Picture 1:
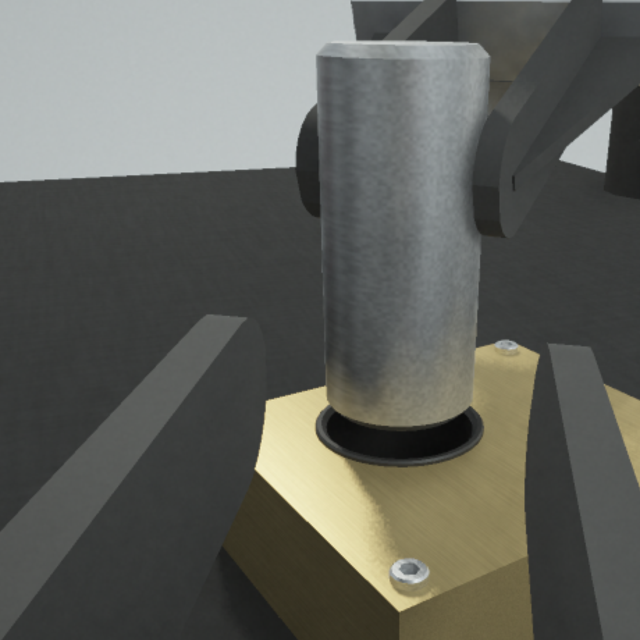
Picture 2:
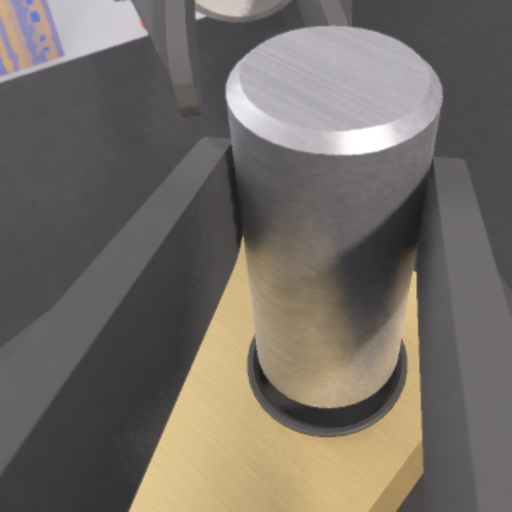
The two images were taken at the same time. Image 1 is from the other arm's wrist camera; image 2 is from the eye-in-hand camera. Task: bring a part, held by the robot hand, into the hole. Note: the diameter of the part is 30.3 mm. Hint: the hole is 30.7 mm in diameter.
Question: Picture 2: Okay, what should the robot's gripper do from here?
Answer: It's lined up and straight, so slide it straight in.
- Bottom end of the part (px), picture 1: x=399, y=402
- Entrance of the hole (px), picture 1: x=399, y=420
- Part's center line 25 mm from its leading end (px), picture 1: x=400, y=286
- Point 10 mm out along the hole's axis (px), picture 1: x=400, y=377
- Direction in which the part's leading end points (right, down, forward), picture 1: [-0.01, 0.91, 0.41]
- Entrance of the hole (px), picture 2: x=327, y=356
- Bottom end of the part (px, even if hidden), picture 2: x=328, y=346
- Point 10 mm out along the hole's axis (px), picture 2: x=328, y=331
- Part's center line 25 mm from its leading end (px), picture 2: x=330, y=272
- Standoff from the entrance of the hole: 4.3 mm
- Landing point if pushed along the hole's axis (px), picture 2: x=327, y=356
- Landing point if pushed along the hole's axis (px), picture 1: x=399, y=420
